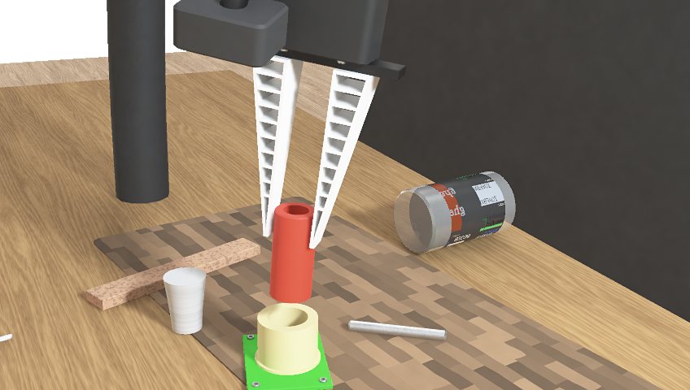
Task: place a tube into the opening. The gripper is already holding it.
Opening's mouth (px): [287, 316]
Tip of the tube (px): [290, 293]
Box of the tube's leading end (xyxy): [269, 283, 311, 303]
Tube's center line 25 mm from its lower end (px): [292, 257]
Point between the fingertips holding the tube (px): [292, 238]
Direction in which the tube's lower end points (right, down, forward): [-0.09, 0.93, 0.36]
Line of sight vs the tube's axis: 62°
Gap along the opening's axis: 22 mm
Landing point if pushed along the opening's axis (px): [290, 324]
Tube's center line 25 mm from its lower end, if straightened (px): [290, 257]

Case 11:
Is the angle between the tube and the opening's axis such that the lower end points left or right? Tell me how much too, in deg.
4° left

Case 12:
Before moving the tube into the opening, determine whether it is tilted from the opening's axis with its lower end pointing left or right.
Left

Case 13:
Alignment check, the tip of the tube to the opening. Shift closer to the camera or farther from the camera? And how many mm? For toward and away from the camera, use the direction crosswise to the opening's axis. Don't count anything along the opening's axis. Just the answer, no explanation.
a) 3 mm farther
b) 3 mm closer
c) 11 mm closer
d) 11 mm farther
d

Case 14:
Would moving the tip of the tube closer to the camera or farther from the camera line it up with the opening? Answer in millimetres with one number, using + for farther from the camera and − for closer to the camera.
11

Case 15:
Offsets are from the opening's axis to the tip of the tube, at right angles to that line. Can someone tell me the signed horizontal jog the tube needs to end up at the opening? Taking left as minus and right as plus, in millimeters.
-2 mm
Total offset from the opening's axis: 11 mm
